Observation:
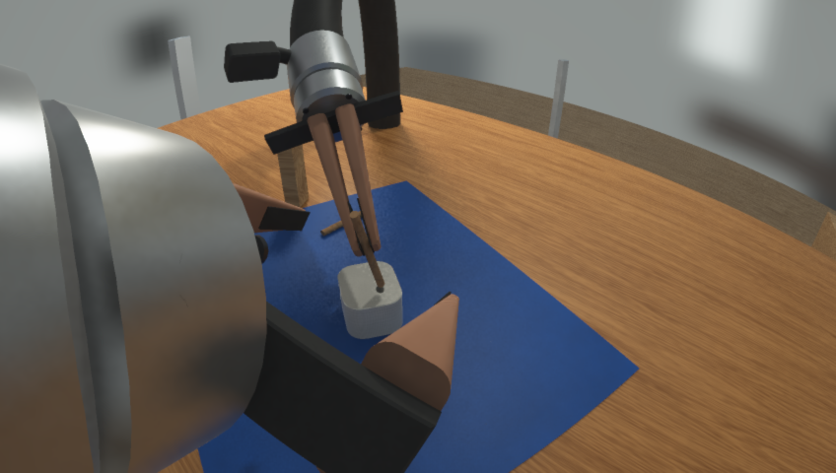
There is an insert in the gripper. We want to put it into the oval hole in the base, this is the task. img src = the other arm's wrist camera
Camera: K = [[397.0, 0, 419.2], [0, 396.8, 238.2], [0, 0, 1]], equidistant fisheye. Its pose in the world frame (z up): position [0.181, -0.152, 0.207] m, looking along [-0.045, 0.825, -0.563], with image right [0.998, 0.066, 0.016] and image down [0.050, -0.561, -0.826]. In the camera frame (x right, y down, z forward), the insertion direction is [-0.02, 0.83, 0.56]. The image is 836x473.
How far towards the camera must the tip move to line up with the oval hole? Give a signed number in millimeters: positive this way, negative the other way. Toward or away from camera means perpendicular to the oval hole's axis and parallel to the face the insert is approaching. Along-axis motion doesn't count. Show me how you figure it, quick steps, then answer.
Tip at [380, 283], oval hole at [379, 288]
Gap along the axis ≈ 8.0 mm
Pushed straight in, it lands at [381, 292]
Its miss has a component of 3.9 px nearer to the camera
Scale that way ≈ 0.99 px/mm
Offset = 3.9 / 0.99 = 3.9 mm
So: -3.9

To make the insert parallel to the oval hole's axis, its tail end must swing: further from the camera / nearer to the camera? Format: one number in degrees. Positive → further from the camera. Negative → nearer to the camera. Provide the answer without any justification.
3

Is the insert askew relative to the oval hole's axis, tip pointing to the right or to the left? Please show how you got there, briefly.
Tip at [380, 283]
50 mm back along its center line: [357, 223]
If it were straight, that would be at [377, 218]
The difference has a component of 19.9 px to the left
At about 1.72 px/mm, that's 19.9 / 1.72 = 11.6 mm
Its tail end leans asin(11.6 / 50) = 13° that way, so its tip points to the right
So: Right

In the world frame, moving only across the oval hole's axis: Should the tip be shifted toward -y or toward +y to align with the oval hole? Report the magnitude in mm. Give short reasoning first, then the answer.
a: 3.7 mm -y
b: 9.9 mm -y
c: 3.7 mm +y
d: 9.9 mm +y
Move to the right ≈ -0.8 mm, along [0.98, 0.18, 0.00]
Move further from the camera ≈ 3.9 mm, along [-0.18, 0.98, 0.00]
y: -0.8 × 0.18 + 3.9 × 0.98 = 3.7 mm
So: c

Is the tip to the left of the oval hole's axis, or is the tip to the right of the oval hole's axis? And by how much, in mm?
Right, 0.8 mm

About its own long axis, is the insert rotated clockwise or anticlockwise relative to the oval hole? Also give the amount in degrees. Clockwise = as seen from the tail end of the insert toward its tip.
Hard to tell from this view: probably between 14° clockwise and 19° anticlockwise. I'd look again from closer, or from another side.

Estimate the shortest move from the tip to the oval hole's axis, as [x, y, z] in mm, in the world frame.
[-1.5, 3.7, 0.0]

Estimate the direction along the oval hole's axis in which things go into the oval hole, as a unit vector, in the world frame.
[0.00, 0.00, -1.00]
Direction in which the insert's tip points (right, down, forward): [0.21, 0.76, 0.62]
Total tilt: 14°
